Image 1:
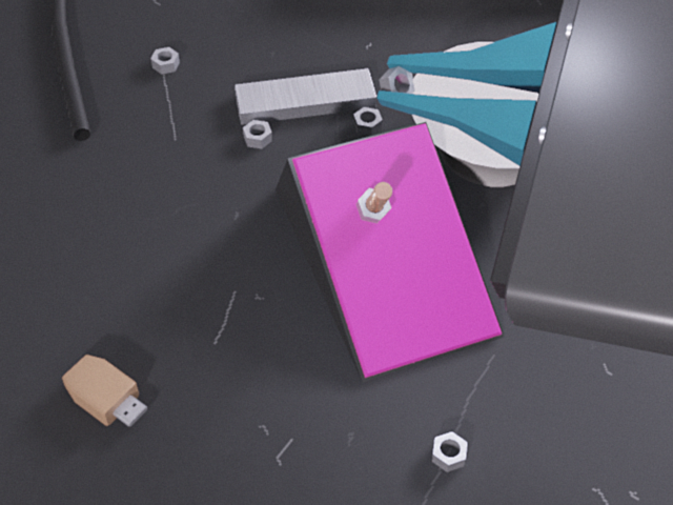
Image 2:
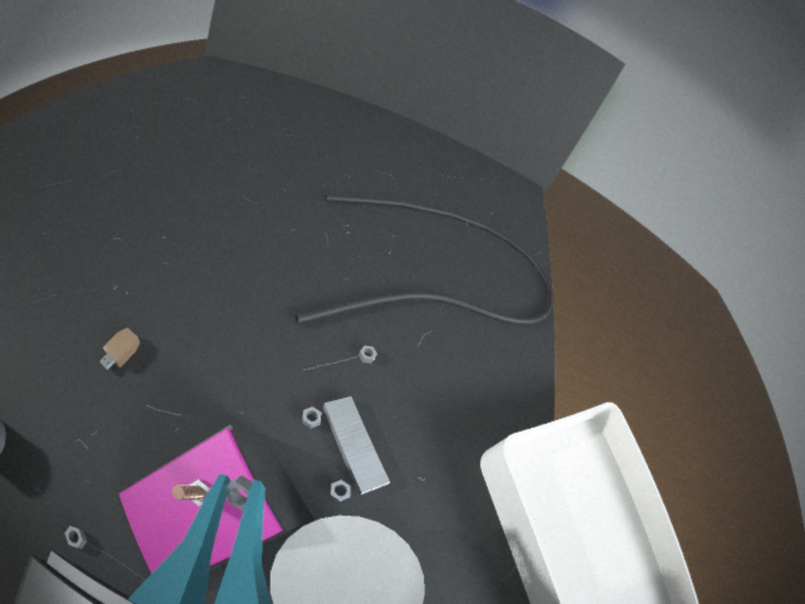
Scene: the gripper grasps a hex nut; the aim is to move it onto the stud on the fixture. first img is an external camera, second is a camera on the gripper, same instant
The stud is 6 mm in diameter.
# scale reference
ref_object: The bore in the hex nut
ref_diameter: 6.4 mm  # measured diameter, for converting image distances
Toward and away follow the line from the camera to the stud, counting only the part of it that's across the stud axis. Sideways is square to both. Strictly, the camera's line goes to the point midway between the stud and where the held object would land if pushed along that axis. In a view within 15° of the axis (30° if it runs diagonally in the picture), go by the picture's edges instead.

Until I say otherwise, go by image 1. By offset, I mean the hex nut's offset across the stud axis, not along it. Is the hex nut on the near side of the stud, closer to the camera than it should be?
No
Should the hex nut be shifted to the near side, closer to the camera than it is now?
Yes
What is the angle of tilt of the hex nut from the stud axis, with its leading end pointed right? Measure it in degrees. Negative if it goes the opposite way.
-28
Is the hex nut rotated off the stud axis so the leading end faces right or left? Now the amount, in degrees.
left, 28°
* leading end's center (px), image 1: [391, 86]
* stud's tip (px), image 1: [383, 190]
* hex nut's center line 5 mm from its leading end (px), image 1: [401, 83]
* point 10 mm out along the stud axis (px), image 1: [390, 180]
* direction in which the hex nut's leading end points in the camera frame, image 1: [-0.57, 0.04, 0.82]
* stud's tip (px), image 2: [177, 492]
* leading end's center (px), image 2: [246, 489]
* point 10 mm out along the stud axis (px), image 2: [161, 491]
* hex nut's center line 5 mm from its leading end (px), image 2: [239, 496]
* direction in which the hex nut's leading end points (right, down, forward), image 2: [0.03, 0.00, 1.00]
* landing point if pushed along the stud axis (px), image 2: [253, 489]
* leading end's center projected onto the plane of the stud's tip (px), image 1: [388, 93]
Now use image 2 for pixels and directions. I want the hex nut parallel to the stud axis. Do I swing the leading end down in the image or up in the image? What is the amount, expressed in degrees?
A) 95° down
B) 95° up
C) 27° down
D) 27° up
C
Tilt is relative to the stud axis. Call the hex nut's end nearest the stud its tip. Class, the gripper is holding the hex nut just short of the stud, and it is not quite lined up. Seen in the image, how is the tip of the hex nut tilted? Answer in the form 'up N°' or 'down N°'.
up 27°
